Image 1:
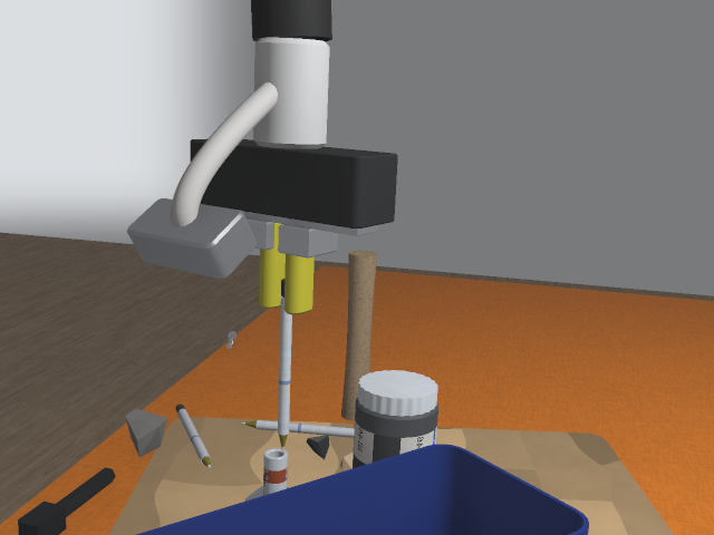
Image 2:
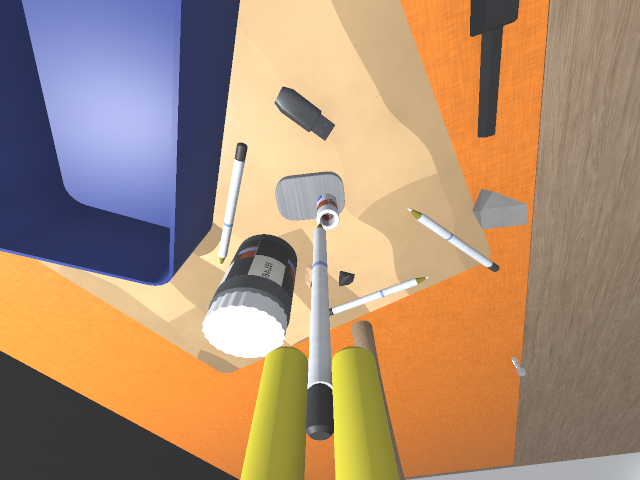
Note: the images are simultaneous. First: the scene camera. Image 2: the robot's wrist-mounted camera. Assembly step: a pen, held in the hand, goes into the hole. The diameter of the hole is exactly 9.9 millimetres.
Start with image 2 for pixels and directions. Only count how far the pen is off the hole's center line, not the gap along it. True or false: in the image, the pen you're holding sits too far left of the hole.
True
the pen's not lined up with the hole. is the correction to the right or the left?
to the right
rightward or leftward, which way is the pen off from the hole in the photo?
leftward
